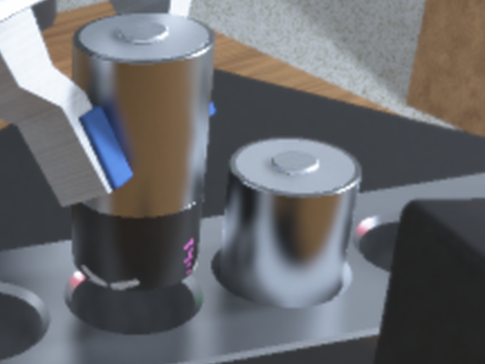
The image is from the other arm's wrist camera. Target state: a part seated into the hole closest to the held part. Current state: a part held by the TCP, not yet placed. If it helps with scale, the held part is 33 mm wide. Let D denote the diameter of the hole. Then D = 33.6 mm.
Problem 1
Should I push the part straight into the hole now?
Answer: Yes. It's lined up and straight, so guide it straight in.
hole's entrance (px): (132, 294)
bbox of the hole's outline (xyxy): [71, 261, 195, 330]
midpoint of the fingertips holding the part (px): (141, 157)
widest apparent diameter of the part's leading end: 125 px
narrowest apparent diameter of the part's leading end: 65 px
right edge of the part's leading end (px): (197, 259)
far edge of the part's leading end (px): (135, 226)
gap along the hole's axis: 12 mm
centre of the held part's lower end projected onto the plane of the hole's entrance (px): (133, 294)
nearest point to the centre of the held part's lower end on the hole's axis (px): (134, 257)
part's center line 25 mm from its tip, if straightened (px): (137, 173)
